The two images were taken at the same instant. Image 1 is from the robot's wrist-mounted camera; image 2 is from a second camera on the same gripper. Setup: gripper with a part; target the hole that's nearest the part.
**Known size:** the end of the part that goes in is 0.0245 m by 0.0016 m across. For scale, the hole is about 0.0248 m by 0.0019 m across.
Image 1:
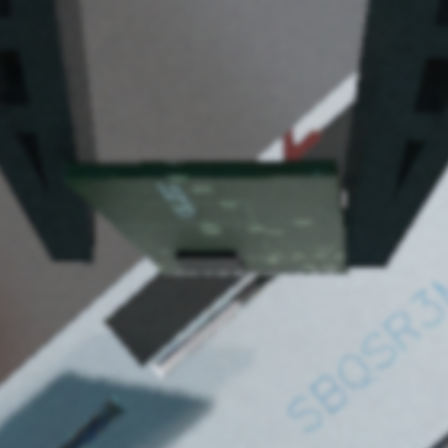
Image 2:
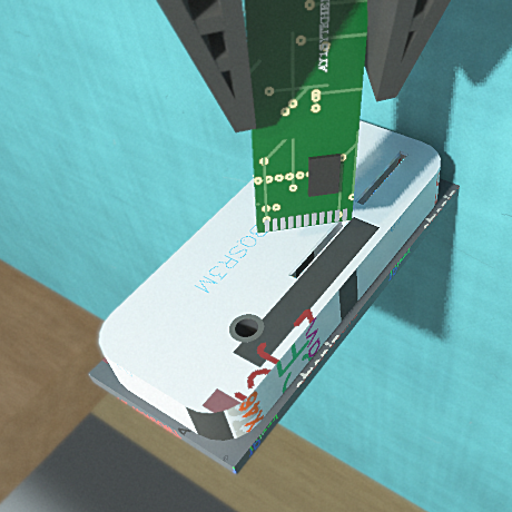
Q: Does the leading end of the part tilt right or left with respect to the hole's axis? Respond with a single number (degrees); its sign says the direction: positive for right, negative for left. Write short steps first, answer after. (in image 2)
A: Leading end at (304, 225)
50 mm back along its center line: (307, 26)
If it were straight, that would be at (280, 36)
The difference has a component of 27.6 px right
At about 5.13 px/mm, that's 27.6 / 5.13 = 5.4 mm
Its tail end leans asin(5.4 / 50) = 6° that way, so its leading end points left
Final answer: -6
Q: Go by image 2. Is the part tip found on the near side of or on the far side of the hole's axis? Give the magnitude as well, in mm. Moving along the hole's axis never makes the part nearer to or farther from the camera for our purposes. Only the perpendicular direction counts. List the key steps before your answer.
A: Leading end at (304, 225), hole at (320, 246)
Gap along the axis ≈ 12.3 mm
Pushed straight in, it lands at (308, 258)
Its miss has a component of 10.7 px to the near side
Scale that way ≈ 2.68 px/mm
Offset = 10.7 / 2.68 = 4.0 mm
Final answer: near side, 4.0 mm
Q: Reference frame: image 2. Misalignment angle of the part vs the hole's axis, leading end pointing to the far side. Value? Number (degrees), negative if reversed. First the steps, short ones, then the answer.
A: If it were straight, the part would be seen about 46° from end-on
It's seen about 51° from end-on
Its tail end leans 51 - 46 = 5° to the far side, so its leading end points to the near side
Final answer: -5
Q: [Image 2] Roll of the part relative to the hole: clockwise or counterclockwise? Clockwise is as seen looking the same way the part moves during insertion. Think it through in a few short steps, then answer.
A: Across its leading end, its midline runs from (257, 231) to (351, 218)
Matched to the hole, that would run from (275, 251) to (331, 201)
So it's rolled about 41° clockwise
Final answer: clockwise
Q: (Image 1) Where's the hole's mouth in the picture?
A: (225, 311)
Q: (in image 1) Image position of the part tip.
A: (256, 269)
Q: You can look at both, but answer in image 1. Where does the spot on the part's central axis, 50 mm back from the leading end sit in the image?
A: (211, 190)
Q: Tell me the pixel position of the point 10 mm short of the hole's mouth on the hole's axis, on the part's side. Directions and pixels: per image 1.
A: (226, 298)
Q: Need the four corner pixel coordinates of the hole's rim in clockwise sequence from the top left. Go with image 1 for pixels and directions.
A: (155, 363), (288, 247), (296, 258), (163, 374)
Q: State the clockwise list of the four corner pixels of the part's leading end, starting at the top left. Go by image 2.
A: (256, 229), (350, 216), (351, 220), (257, 233)
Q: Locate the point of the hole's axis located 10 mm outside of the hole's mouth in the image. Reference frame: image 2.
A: (317, 219)
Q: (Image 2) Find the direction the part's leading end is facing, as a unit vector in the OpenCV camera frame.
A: [-0.02, 0.66, 0.75]
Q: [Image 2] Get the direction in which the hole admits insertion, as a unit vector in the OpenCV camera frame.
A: [0.08, 0.60, 0.80]
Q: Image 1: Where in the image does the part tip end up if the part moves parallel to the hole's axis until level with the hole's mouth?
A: (254, 287)
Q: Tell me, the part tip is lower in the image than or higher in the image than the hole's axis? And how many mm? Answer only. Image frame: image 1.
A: higher, 3.3 mm
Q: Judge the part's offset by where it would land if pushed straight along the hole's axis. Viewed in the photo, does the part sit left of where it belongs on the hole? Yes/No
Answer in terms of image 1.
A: No
